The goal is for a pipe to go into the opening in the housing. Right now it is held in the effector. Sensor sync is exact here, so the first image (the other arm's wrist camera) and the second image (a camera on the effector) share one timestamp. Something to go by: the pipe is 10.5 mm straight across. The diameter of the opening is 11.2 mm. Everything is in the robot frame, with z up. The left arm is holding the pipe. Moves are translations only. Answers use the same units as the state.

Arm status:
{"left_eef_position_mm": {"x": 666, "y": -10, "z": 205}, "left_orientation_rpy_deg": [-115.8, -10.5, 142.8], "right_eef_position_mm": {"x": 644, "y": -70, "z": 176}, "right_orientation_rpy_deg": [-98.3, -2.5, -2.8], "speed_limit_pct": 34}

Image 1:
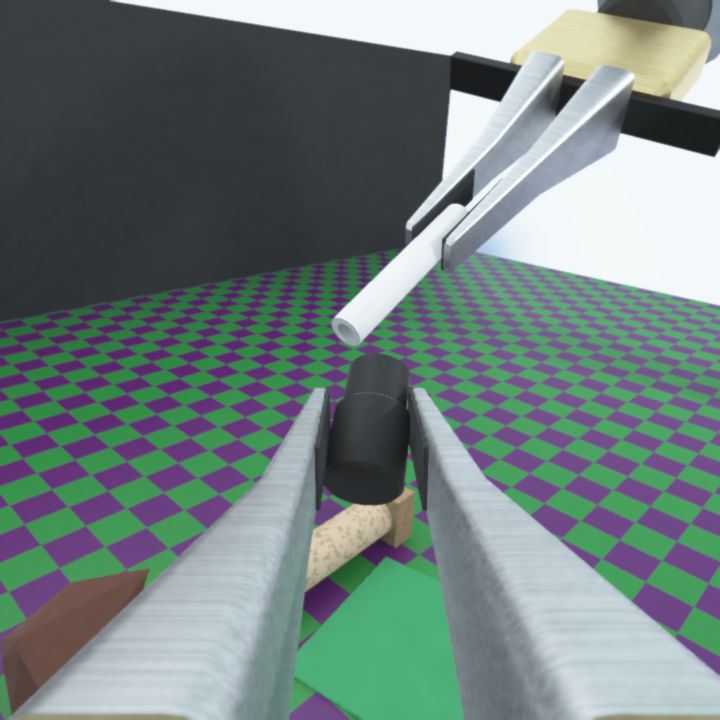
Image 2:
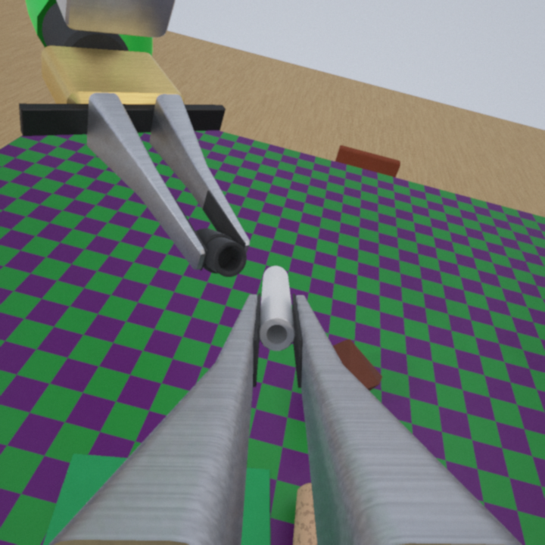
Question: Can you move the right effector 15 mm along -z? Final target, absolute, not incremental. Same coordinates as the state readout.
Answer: {"x": 644, "y": -70, "z": 161}
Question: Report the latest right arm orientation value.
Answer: [-98.3, -2.5, -2.8]
